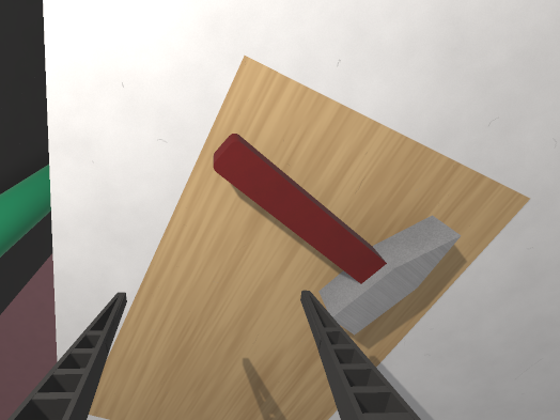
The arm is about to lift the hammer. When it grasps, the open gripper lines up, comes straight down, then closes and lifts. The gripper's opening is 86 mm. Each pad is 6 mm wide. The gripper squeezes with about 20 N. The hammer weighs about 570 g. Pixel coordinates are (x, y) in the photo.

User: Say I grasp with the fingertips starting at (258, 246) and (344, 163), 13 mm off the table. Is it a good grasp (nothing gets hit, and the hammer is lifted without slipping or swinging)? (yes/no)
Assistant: no
